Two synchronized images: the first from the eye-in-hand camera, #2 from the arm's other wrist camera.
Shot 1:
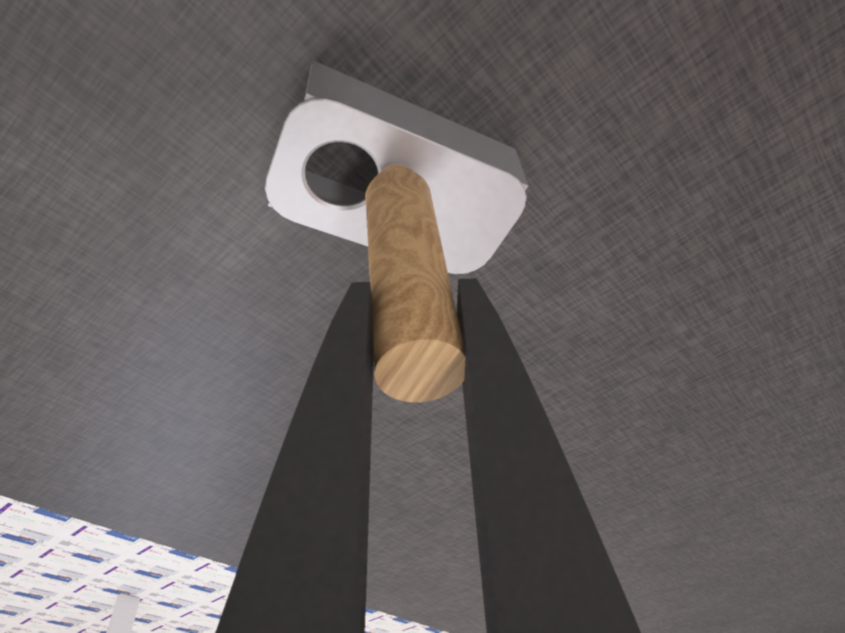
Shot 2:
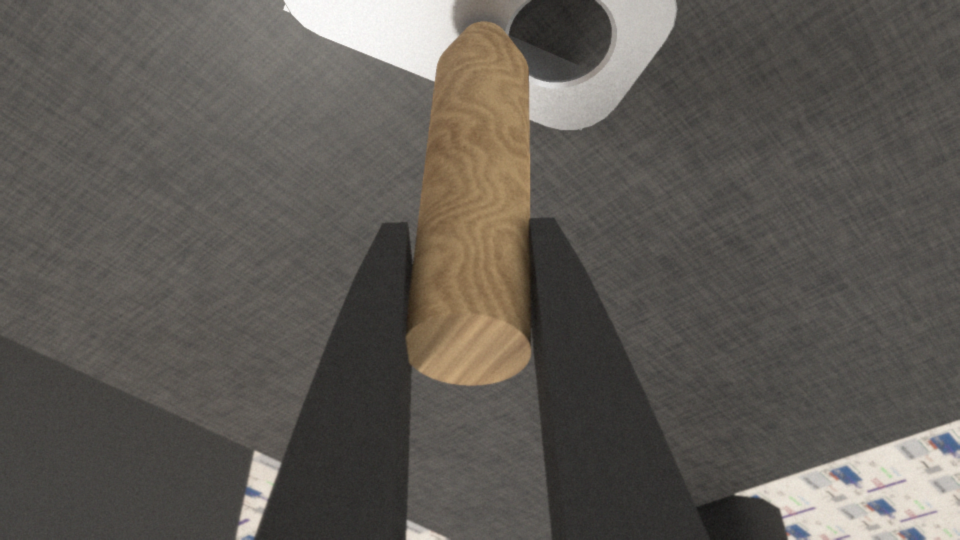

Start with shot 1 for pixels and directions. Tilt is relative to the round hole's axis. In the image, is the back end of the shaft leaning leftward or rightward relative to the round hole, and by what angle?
Rightward, 2°

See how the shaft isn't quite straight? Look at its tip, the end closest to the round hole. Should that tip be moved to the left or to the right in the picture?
Right
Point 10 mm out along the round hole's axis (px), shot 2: [563, 65]
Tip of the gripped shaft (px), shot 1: [395, 178]
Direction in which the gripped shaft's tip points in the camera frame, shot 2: [0.04, -0.77, 0.64]
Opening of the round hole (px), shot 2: [560, 40]
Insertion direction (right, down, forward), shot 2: [0.00, -0.74, 0.67]
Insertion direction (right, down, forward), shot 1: [-0.06, -0.70, 0.71]
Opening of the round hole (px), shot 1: [341, 177]
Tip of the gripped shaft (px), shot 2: [484, 42]
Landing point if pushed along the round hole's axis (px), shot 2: [484, 39]
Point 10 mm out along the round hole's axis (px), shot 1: [340, 193]

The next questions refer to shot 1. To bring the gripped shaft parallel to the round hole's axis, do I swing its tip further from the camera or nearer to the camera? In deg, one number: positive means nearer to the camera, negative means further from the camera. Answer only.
2

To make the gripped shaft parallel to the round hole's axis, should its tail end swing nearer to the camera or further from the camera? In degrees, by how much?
Further, 2 degrees
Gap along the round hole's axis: 1.6 mm
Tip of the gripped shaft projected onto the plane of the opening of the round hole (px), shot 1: [395, 176]
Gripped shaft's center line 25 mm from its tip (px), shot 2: [480, 111]

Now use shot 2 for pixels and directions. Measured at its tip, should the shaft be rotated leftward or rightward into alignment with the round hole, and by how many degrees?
Leftward, 2°

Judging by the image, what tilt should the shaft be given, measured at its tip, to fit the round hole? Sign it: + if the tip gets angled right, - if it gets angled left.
-2°
